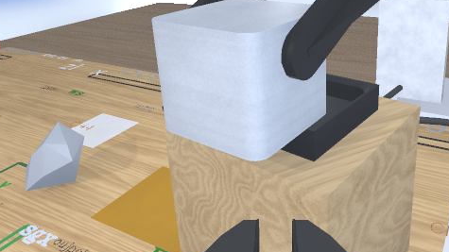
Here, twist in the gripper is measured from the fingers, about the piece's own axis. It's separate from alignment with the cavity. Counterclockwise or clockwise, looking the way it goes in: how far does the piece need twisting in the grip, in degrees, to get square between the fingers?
clockwise, 3 degrees

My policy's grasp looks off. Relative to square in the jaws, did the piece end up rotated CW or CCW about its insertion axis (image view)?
CCW

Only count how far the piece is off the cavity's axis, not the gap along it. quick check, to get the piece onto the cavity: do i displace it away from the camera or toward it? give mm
away from the camera, 25.1 mm

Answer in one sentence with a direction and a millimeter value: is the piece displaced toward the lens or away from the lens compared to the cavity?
It is displaced 25.1 mm toward the lens.

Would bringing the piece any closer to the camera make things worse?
Yes

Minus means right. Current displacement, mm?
19.3 mm

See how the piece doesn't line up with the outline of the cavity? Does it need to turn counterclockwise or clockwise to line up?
clockwise

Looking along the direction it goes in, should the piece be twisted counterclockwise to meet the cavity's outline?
No.

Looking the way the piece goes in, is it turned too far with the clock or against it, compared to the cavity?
Against it
